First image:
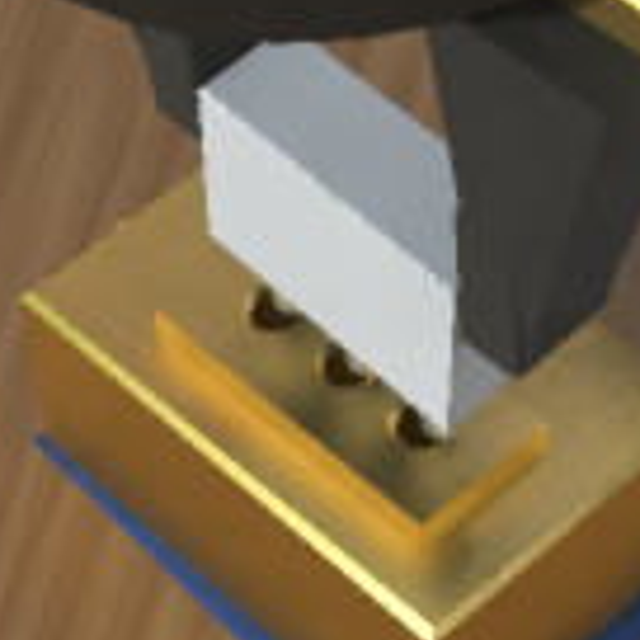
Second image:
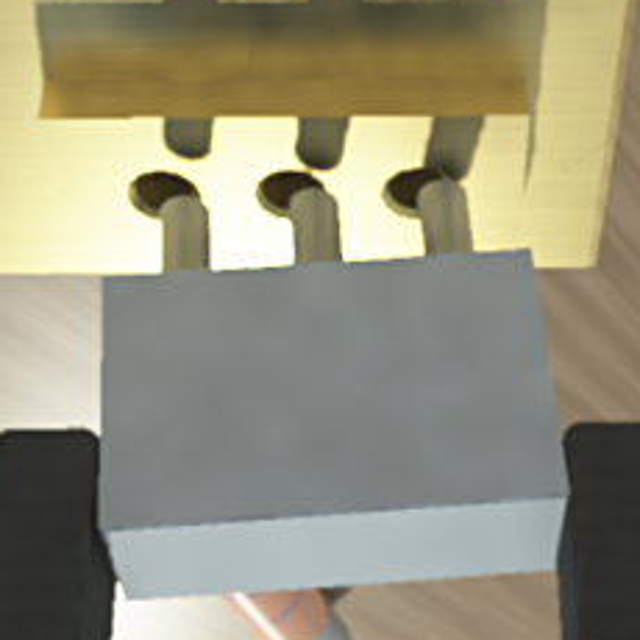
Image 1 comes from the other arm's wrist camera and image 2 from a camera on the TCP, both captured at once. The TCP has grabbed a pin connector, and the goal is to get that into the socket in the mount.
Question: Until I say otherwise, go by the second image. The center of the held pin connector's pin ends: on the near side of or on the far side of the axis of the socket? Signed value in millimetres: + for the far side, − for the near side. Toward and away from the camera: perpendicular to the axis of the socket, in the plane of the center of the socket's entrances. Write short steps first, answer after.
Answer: The second image: leading end at (314, 205), socket at (291, 195)
The first image: leading end at (366, 357), socket at (346, 364)
Let g be the gap along the axis, d the offset away from the second image's camera, and s the offset to the right in the second image
s ≈ 2.2 mm
In the second image it looks 0.8 mm out along the axis: 0.73 g + 0.68 d - 0.01 s = 0.8
In the first image it looks 0.7 mm out along the axis: 0.62 g - 0.48 d - 0.62 s = 0.7
Solving: g = 2.3 mm, d = -1.3 mm
=> -1.3
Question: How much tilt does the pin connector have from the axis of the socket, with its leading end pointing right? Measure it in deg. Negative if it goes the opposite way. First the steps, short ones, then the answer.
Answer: Leading end at (314, 205)
30 mm back along its center line: (334, 480)
If it were straight, that would be at (308, 475)
The difference has a component of 26.3 px right
At about 11.94 px/mm, that's 26.3 / 11.94 = 2.2 mm
Its back end leans asin(2.2 / 30) = 4° that way, so its leading end points left
=> -4
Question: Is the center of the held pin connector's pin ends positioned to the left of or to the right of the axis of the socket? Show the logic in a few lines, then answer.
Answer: Leading end at (314, 205), socket at (291, 195)
Gap along the axis ≈ 2.3 mm
Pushed straight in, it lands at (315, 186)
Its miss has a component of 23.1 px right
Scale that way ≈ 10.62 px/mm
Offset = 23.1 / 10.62 = 2.2 mm
=> Right
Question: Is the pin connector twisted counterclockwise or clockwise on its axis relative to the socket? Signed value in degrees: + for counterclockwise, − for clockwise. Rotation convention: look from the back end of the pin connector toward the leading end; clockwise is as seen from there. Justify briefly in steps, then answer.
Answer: Across its leading end, its midline runs from (162, 214) to (465, 195)
Matched to the socket, that would run from (162, 214) to (465, 195)
So it's rolled about 0°
=> 0
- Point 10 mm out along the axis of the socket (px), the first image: (343, 308)
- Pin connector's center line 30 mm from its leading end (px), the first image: (368, 194)
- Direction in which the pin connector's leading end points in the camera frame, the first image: [0.06, 0.51, 0.86]
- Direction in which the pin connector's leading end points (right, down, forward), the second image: [-0.09, -0.88, 0.47]
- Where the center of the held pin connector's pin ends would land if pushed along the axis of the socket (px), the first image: (367, 370)
